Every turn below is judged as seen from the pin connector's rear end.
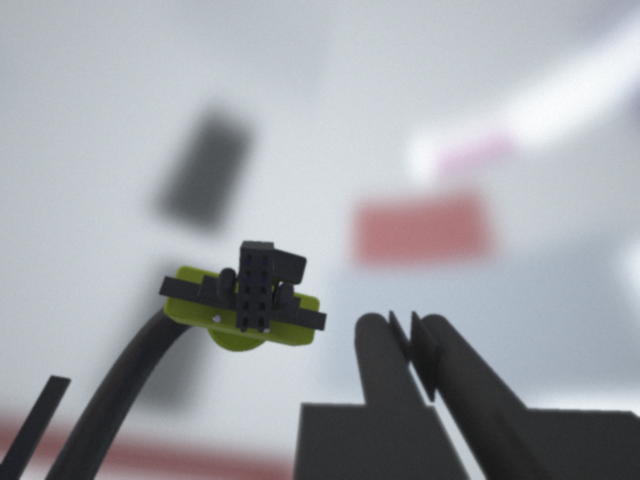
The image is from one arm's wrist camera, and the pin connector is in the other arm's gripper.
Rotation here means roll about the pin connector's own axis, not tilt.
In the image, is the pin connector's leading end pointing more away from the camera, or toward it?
Toward

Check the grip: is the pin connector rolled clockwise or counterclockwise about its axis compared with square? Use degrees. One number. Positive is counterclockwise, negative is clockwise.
-11.9

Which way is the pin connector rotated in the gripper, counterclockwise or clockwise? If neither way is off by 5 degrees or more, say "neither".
Clockwise
